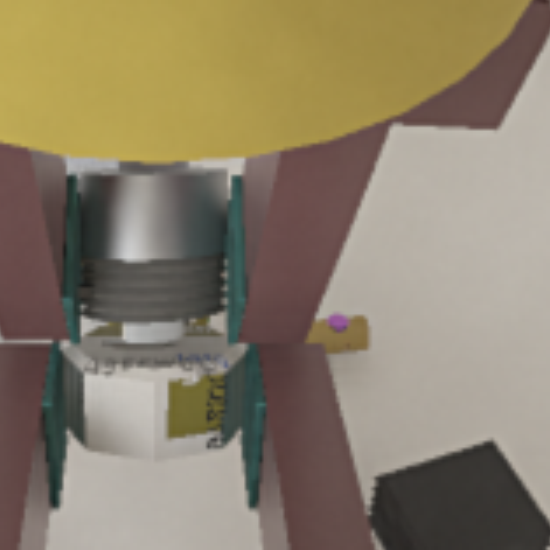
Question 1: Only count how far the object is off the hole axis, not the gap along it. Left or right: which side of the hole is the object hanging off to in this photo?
right
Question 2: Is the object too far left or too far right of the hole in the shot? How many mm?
Right, 2.8 mm
